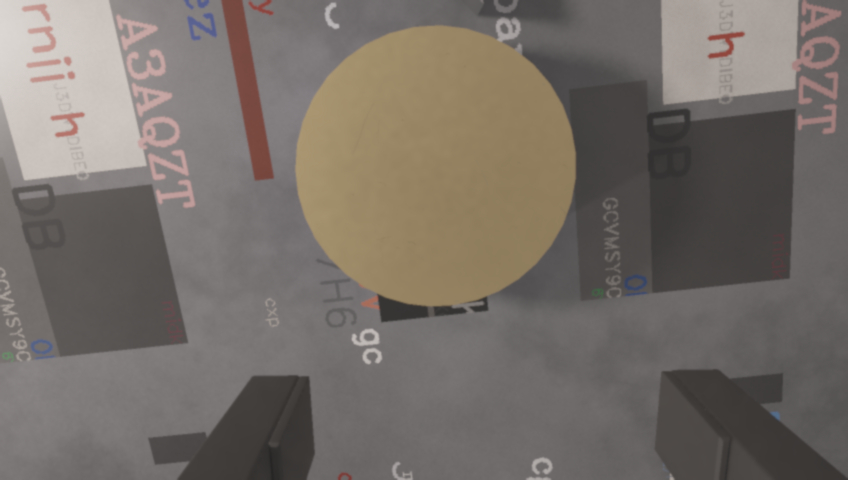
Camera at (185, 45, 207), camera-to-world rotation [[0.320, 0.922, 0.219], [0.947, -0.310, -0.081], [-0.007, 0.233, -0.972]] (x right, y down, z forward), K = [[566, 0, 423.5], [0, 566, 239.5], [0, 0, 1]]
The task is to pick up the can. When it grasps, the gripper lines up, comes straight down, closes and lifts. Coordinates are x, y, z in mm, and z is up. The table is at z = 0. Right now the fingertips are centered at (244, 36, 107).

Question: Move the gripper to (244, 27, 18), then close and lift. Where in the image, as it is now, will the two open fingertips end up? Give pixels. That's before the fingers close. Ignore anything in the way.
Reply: (339, 287) and (530, 284)

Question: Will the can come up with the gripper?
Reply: No.
